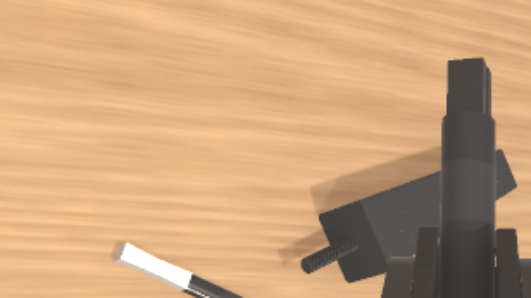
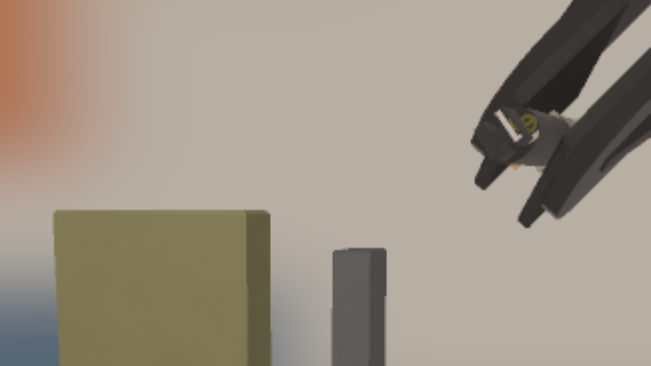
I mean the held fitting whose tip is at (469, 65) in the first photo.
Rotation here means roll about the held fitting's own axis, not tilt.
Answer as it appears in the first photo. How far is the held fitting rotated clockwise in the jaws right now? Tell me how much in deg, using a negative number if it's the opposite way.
-13.9
